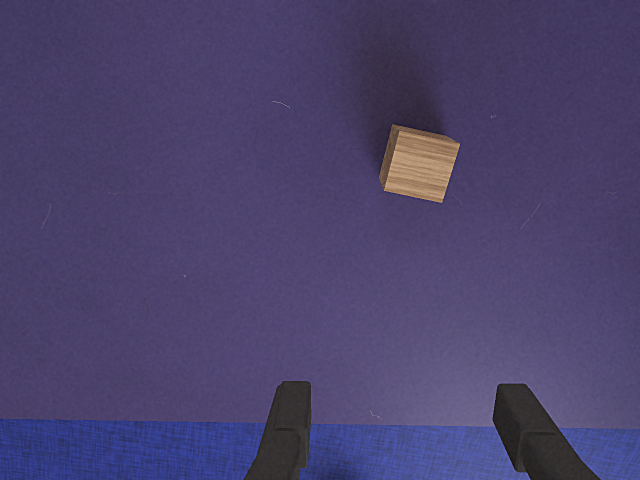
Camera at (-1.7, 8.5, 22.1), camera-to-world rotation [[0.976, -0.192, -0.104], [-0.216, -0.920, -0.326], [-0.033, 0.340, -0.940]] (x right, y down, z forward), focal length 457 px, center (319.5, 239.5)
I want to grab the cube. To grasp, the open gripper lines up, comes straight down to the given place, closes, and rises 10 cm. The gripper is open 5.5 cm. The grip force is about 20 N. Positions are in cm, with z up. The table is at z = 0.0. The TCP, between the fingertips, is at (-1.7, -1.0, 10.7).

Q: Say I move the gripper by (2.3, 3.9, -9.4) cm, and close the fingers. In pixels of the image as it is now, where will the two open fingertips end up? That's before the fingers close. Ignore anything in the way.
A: (350, 190) and (470, 189)

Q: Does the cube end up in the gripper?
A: Yes.
